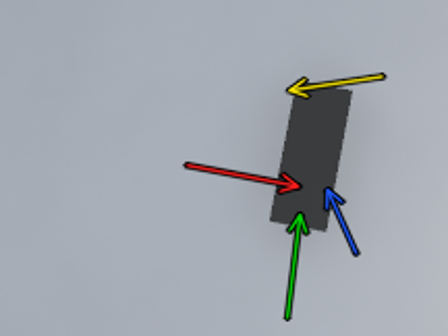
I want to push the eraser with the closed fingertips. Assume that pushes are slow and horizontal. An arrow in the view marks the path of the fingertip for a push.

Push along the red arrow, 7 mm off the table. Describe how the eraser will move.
It slides, and turns counterclockwise by about 25° (seen from above).
